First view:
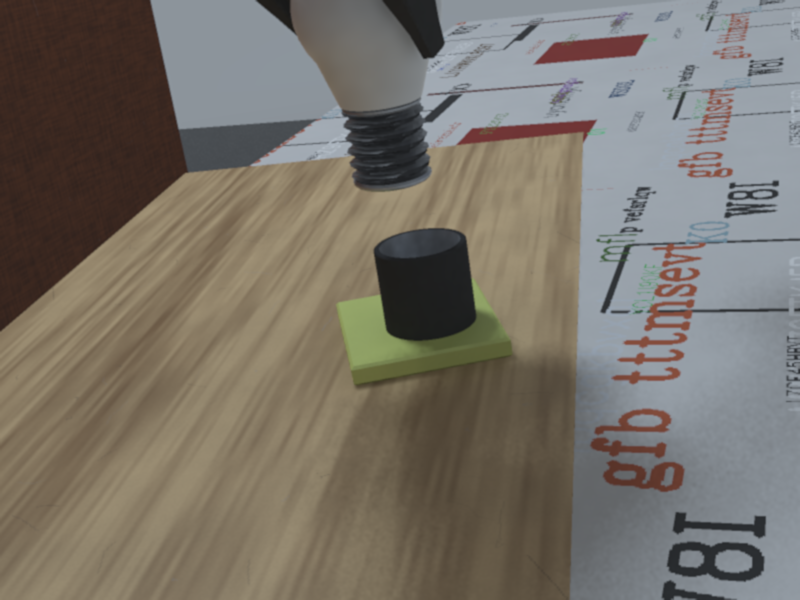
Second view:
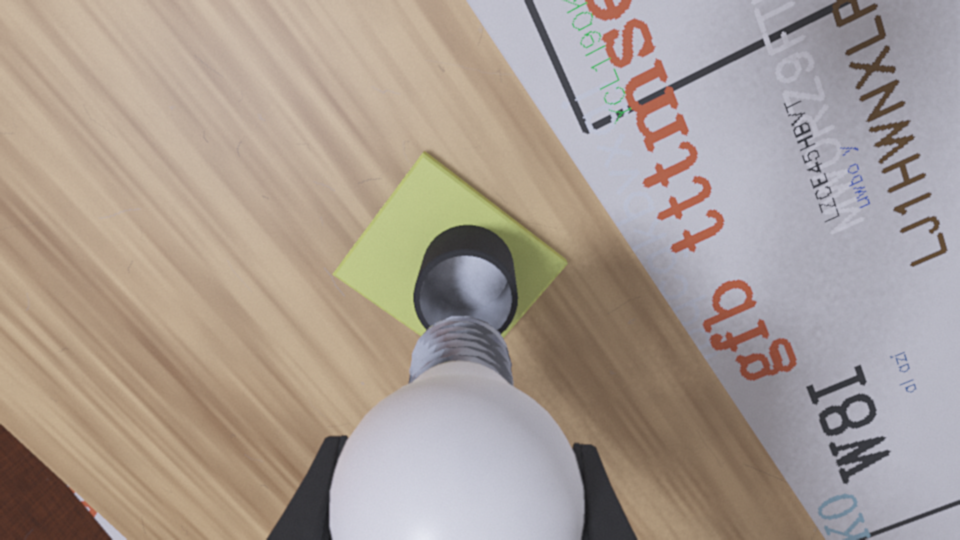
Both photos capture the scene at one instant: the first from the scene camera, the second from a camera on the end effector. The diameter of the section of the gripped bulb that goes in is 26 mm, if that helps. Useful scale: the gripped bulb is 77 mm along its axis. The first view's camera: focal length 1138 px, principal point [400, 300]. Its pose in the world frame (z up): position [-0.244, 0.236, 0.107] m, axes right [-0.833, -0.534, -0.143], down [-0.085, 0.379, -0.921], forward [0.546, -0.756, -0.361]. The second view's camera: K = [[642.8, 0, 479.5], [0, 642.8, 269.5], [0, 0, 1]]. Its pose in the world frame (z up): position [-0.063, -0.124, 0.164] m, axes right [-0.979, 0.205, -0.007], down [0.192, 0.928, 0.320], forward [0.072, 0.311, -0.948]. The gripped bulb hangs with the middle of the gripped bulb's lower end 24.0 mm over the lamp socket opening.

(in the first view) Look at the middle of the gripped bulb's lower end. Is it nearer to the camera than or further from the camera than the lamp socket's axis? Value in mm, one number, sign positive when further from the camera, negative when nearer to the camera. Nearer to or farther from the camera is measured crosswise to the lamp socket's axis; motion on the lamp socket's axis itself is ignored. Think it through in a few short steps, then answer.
The first view: leading end at [392, 179], lamp socket at [419, 243]
The second view: leading end at [461, 358], lamp socket at [465, 299]
Let g be the gap along the axis, d the offset away from the first view's camera, and s the offset to the right in the first view
s ≈ -5.5 mm
In the first view it looks 21.2 mm out along the axis: 0.95 g + 0.32 d = 21.2
In the second view it looks 0.2 mm across the axis (right is positive): -0.78 d + 0.63 s = 0.2
Solving: g = 23.9 mm, d = -4.7 mm
Answer: -4.7

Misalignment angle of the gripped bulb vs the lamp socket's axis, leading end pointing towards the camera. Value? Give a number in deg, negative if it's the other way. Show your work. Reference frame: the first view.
If it were straight, the gripped bulb would be seen about 75° from end-on
It's seen about 73° from end-on
Its back end leans 75 - 73 = 2° nearer to the camera, so its leading end points further from the camera
Answer: -2
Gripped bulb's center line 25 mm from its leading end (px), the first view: [381, 102]
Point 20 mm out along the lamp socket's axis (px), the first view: [411, 185]
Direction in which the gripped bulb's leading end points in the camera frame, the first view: [0.14, 0.91, 0.39]
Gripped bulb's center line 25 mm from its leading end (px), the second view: [460, 410]
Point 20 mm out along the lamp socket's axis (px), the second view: [463, 327]
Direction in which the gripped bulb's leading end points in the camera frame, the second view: [-0.01, -0.34, 0.94]
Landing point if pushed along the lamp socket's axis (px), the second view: [464, 322]
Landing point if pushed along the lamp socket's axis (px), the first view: [403, 250]

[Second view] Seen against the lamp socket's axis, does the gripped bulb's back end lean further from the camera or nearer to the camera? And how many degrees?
Further, 1°
